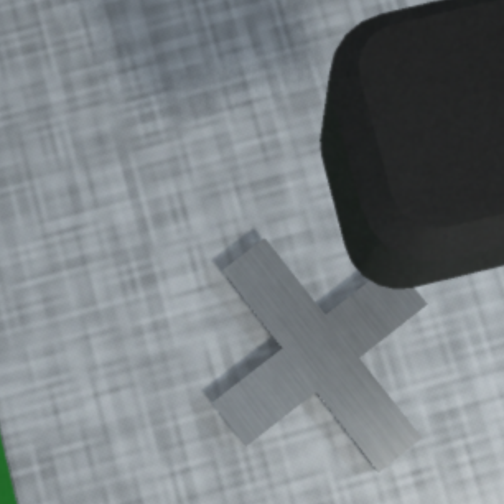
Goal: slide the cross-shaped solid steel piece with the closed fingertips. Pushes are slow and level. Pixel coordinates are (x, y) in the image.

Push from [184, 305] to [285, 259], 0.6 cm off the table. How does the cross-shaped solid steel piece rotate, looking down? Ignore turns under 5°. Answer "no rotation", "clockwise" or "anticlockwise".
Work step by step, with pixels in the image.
In the image, it goes mostly right.
The center of mass is at [320, 353].
The push's line passes above the center of mass.
Pushing right, above the center of mass, turns it clockwise.
Answer: clockwise
